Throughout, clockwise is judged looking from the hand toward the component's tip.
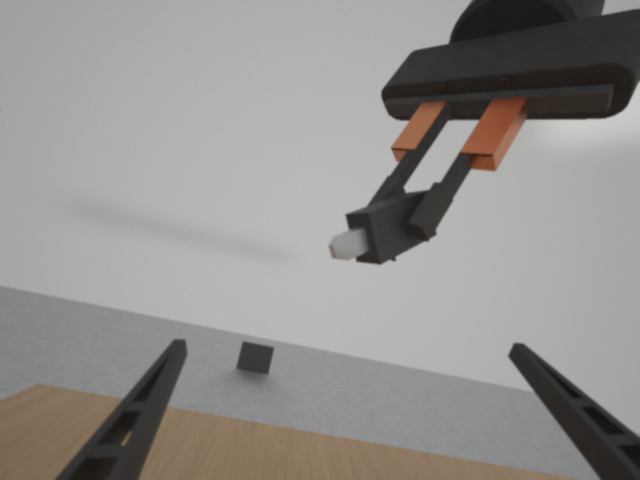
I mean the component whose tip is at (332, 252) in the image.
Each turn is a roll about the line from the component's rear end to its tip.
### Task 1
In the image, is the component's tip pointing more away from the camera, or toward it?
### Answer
Toward
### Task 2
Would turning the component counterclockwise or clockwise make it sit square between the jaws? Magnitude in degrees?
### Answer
Counterclockwise, 16°
